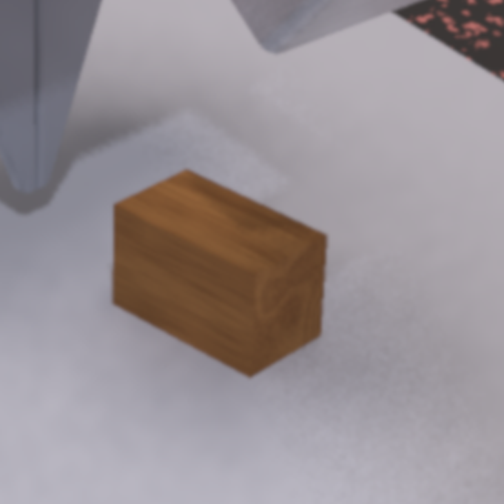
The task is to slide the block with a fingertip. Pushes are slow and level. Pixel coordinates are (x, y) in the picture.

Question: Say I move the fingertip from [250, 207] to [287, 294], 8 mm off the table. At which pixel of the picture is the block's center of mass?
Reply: [217, 270]

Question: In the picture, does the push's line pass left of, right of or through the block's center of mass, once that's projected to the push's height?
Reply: Right of it

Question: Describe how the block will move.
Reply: It slides, and turns clockwise by about 25° (seen from above).
